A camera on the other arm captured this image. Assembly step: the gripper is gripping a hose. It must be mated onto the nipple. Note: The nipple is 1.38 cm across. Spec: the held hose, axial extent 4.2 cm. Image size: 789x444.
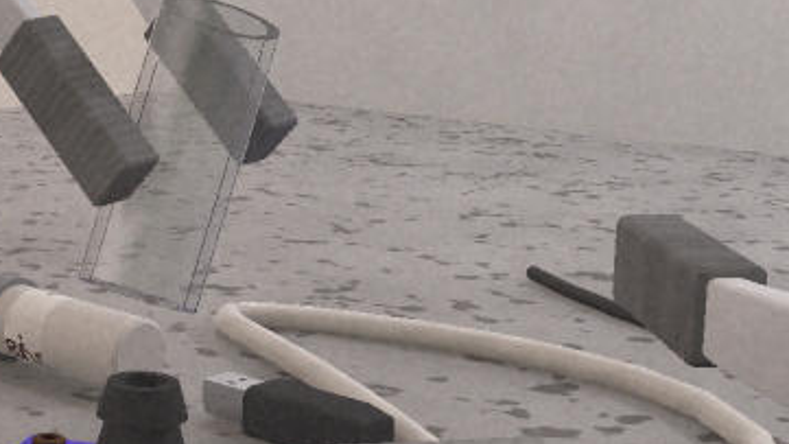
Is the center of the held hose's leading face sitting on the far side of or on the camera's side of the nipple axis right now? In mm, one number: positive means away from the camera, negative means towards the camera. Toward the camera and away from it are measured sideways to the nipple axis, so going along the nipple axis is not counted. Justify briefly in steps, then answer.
Bottom at (136, 295), nipple at (143, 380)
Gap along the axis ≈ 14.4 mm
Pushed straight on, it lands at (132, 392)
Its miss has a component of 12.1 px towards the camera
Scale that way ≈ 1.9 px/mm
Offset = 12.1 / 1.9 = 6.4 mm
Answer: -6.4
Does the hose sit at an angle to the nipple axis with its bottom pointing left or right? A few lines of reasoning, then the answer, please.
Bottom at (136, 295)
30 mm back along its center line: (196, 97)
If it were straight, that would be at (145, 85)
The difference has a component of 52.7 px right
At about 7.06 px/mm, that's 52.7 / 7.06 = 7.5 mm
Its upper end leans asin(7.5 / 30) = 14° that way, so its bottom points left
Answer: Left
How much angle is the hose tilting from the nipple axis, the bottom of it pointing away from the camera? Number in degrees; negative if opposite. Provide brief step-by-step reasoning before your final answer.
If it were straight, the hose would be seen about 77° from end-on
It's seen about 94° from end-on
Its upper end leans 94 - 77 = 17° away from the camera, so its bottom points towards the camera
Answer: -17
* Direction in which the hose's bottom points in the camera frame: [-0.29, 0.95, -0.08]
